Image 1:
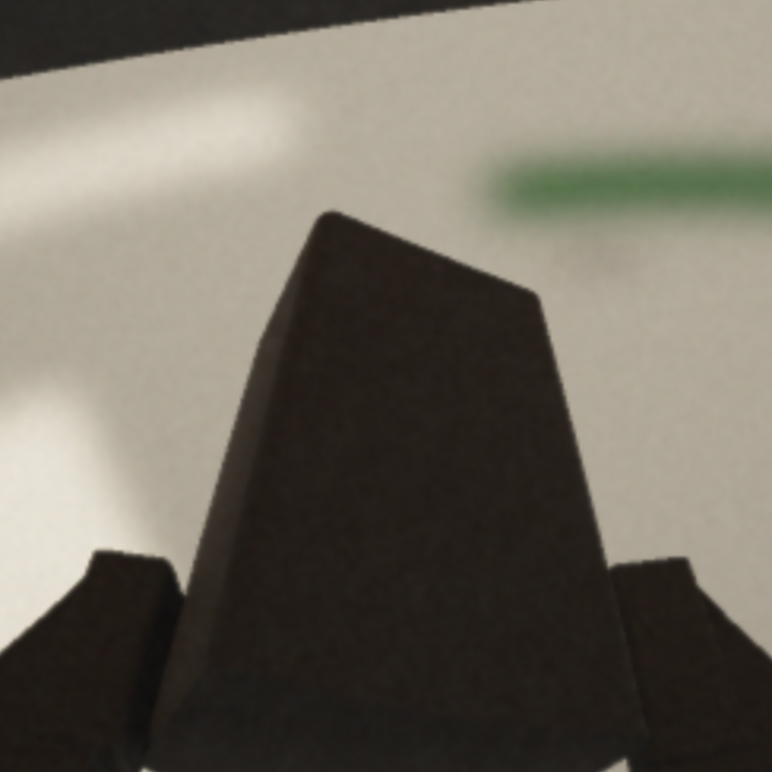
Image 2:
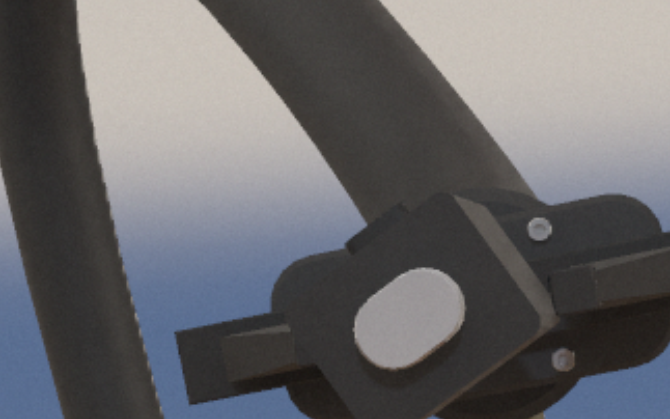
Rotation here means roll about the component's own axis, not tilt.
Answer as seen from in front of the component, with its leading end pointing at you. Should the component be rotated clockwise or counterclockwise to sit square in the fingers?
Clockwise
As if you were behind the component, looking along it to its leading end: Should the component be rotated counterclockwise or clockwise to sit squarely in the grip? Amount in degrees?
Counterclockwise, 25°
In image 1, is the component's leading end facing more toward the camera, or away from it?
Away
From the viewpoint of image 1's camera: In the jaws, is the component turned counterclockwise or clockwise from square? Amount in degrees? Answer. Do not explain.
Clockwise, 25°
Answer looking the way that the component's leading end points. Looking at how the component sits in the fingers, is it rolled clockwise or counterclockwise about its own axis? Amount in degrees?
Clockwise, 25°
